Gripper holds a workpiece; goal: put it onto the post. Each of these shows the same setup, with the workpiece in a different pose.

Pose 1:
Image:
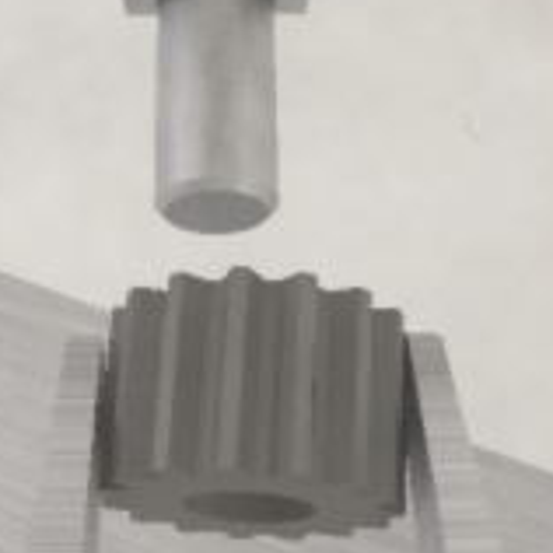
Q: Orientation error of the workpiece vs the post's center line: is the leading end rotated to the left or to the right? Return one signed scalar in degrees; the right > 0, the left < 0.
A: 4
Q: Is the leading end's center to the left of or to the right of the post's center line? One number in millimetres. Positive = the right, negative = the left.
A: 4.2
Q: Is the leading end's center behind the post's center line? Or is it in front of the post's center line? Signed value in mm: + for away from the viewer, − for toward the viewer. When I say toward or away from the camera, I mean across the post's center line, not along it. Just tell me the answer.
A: 4.7
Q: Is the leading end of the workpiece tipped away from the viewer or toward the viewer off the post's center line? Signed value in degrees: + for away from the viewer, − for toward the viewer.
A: 2

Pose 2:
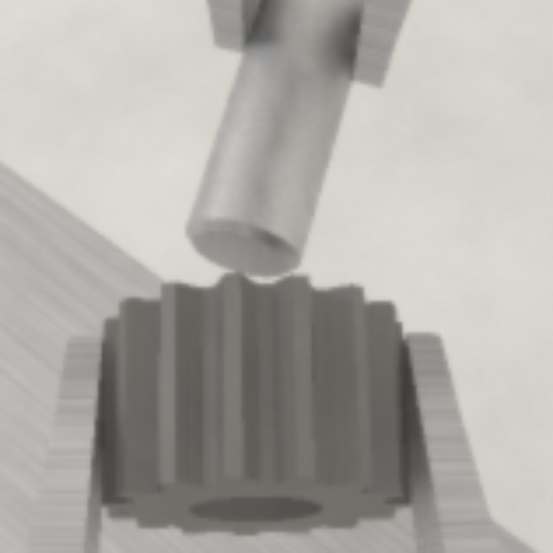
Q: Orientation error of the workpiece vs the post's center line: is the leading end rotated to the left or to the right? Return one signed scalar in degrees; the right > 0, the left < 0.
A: -16
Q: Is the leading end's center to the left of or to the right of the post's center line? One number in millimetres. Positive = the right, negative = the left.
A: 3.4
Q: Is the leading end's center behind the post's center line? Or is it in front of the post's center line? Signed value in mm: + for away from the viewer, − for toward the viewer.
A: -2.8
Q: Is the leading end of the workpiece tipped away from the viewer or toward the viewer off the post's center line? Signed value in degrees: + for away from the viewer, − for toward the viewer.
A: 2

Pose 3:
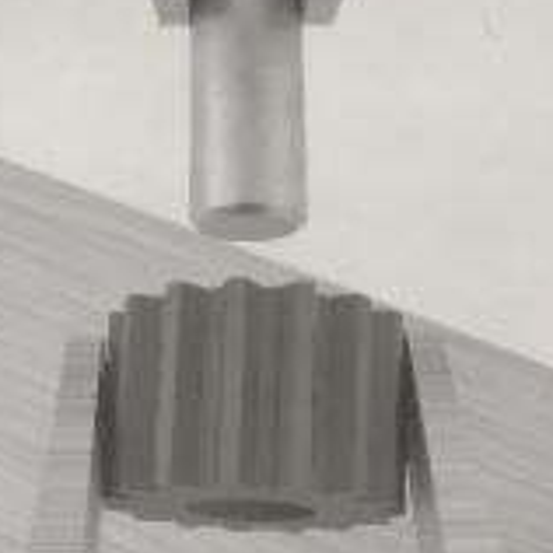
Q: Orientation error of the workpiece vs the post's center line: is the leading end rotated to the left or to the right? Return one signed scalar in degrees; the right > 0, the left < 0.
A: 3
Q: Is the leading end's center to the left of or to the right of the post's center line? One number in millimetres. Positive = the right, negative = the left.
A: 0.8
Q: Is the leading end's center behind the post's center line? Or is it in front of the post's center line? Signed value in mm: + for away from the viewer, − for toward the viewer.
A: -5.8
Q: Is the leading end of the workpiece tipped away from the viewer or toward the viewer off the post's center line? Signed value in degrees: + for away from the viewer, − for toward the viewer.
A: 6

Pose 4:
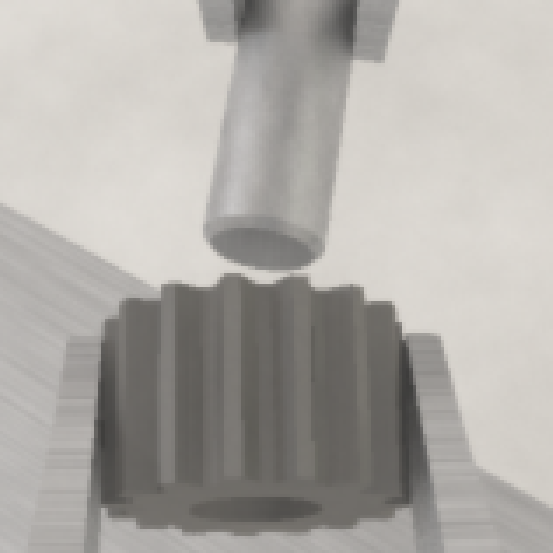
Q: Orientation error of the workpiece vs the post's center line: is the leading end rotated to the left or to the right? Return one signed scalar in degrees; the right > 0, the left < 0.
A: -10
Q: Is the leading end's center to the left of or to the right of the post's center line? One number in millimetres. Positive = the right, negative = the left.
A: 0.4
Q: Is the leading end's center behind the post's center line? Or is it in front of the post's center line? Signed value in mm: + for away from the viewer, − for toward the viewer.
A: 2.0
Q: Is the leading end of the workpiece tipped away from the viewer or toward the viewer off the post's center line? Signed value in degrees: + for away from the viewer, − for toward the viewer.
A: 1
